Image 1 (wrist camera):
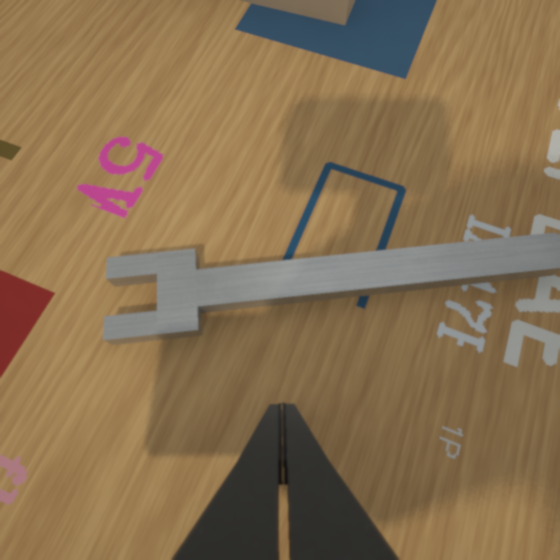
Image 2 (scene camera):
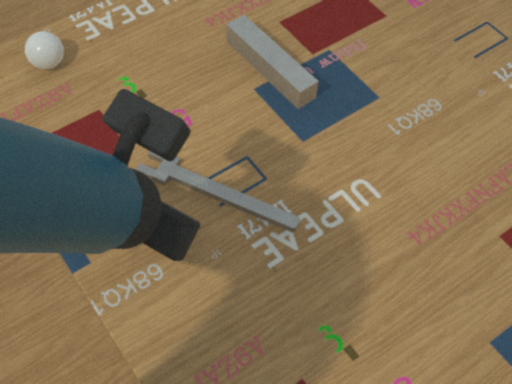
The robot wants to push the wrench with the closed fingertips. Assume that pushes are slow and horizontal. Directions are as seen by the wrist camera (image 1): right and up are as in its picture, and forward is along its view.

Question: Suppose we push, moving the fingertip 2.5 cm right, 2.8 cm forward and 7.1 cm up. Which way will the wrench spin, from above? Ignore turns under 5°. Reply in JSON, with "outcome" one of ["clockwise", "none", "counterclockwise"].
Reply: {"outcome": "none"}

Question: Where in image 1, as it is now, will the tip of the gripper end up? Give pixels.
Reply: [341, 220]
